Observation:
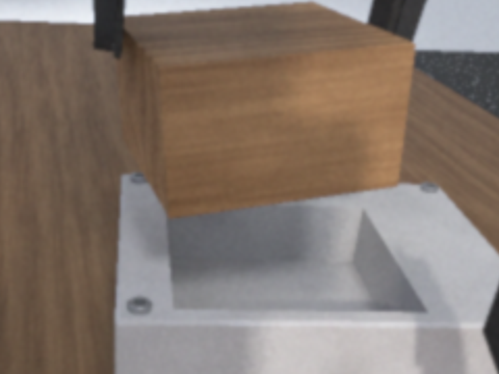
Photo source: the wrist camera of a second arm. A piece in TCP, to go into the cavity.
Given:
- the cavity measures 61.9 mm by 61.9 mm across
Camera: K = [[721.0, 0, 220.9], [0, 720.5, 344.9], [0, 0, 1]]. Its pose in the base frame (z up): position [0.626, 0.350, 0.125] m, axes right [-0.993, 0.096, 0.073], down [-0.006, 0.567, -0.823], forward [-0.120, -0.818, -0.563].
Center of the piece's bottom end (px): (248, 161)
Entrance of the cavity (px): (282, 251)
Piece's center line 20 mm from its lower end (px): (249, 82)
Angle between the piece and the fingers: 10°
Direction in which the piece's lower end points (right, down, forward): [0.02, 0.82, 0.57]
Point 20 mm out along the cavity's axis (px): (291, 181)
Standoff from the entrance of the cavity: 22.8 mm
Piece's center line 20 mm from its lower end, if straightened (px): (256, 82)
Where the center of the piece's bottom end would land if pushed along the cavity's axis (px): (241, 241)
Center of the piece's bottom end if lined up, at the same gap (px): (292, 170)
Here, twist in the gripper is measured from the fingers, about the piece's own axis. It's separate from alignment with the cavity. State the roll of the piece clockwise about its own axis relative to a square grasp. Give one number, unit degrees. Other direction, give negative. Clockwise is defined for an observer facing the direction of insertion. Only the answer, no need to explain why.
-11
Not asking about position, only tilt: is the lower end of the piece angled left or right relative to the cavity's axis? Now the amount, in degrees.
5° right
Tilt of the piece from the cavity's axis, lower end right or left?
Right
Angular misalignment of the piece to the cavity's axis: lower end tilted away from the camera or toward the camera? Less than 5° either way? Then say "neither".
neither
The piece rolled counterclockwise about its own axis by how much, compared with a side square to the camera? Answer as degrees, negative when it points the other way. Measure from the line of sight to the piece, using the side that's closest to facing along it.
19
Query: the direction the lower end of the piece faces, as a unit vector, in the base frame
[-0.09, 0.01, -1.00]
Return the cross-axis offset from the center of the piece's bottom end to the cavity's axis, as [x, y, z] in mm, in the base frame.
[-10.7, 5.2, 0.0]
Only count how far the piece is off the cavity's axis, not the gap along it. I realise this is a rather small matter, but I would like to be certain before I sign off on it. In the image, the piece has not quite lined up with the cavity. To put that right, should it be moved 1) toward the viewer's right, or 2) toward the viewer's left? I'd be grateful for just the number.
1
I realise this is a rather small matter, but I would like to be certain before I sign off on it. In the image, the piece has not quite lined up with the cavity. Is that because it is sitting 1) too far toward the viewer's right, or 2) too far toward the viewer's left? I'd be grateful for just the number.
2
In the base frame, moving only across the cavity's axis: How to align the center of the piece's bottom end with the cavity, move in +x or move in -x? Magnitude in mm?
10.7 mm -x
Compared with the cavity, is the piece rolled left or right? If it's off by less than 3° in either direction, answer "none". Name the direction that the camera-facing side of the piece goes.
Right
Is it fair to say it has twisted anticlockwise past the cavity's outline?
Yes
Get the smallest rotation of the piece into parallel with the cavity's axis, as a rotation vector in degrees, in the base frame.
[0, -5, 0]
